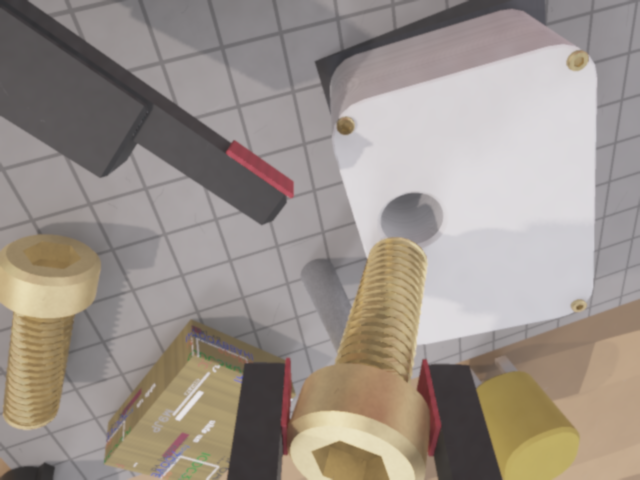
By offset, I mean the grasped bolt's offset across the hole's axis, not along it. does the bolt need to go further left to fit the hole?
no
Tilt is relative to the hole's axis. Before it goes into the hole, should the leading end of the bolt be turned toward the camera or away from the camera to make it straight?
toward
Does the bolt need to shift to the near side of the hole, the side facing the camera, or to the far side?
near
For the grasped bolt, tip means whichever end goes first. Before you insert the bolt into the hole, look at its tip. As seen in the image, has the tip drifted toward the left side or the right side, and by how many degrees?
The right side, 14 degrees
